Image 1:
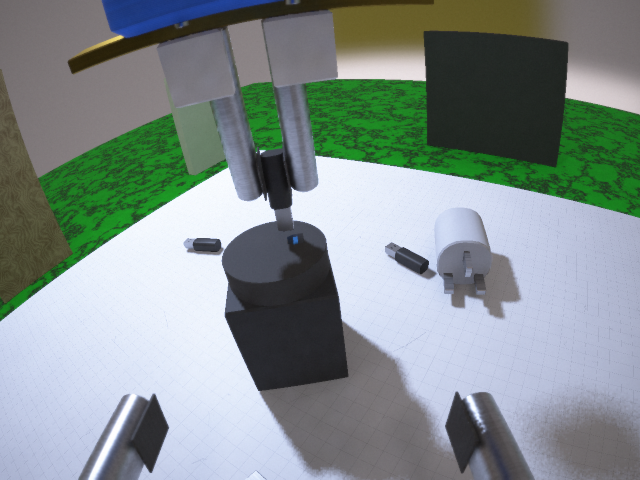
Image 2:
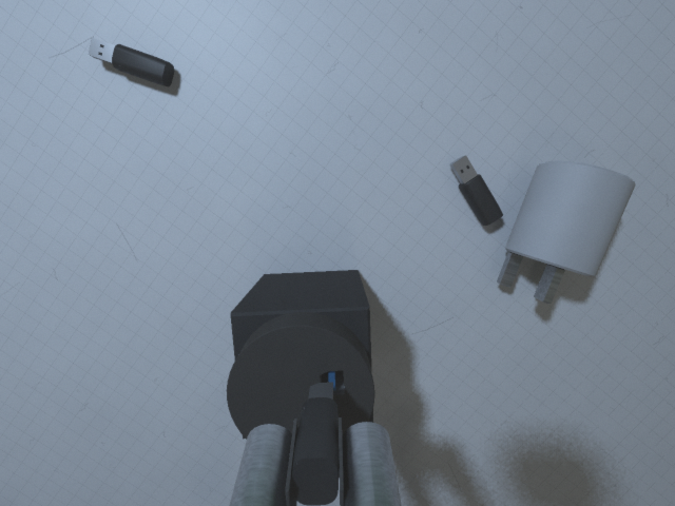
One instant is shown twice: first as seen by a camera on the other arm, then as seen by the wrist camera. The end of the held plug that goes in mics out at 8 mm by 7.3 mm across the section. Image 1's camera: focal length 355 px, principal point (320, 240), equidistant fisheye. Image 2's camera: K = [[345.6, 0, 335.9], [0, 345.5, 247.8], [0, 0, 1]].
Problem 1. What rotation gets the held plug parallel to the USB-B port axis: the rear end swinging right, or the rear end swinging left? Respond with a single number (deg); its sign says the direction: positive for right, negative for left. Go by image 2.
0
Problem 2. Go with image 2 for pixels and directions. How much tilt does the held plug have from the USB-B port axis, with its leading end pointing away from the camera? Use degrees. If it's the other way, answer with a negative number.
4
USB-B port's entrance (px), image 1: (295, 239)
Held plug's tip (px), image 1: (286, 227)
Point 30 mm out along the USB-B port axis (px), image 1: (284, 182)
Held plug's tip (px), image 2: (321, 394)
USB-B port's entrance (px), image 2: (332, 383)
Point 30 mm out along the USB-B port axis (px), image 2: (331, 447)
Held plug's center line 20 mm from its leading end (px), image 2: (318, 433)
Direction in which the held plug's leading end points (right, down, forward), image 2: [0.00, -0.09, 1.00]
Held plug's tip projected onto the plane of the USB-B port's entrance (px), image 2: (322, 382)
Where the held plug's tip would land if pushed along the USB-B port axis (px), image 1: (288, 239)
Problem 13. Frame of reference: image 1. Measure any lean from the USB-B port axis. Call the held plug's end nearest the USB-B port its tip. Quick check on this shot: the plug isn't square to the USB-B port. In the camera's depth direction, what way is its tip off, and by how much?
Toward the camera, 4°
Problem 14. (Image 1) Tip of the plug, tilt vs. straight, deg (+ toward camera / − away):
4°
